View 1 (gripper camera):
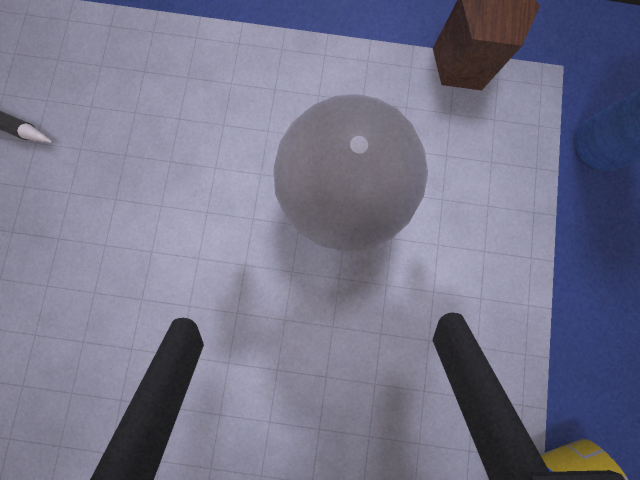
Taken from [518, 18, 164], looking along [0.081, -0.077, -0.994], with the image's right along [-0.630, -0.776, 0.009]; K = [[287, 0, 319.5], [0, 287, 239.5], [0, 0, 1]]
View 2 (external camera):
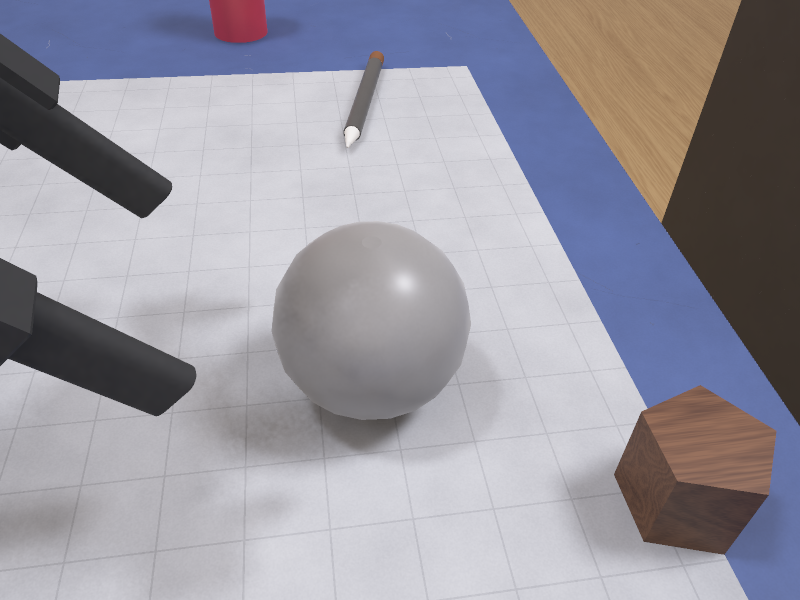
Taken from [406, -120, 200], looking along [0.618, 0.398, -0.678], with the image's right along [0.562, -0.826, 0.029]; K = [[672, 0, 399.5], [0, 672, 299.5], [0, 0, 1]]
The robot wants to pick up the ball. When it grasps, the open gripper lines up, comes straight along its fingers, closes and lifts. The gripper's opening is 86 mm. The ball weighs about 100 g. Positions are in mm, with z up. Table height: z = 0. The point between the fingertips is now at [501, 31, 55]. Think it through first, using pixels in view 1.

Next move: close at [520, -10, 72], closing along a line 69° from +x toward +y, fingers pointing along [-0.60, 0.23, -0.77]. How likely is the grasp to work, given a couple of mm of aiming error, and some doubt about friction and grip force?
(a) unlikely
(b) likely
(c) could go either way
Open fingertips: [253, 254] and [503, 174]
Their height above the table: 72 mm
Way in: clear.
Between the pads: nothing. They close 3 mm to the side of it.
Answer: a
